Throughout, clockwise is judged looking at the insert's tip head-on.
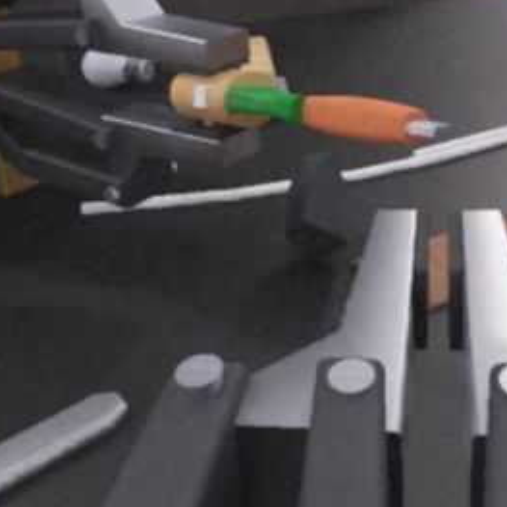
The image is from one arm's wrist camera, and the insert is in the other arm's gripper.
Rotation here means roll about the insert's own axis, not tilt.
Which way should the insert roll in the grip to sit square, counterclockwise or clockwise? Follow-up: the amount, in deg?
counterclockwise, 17°
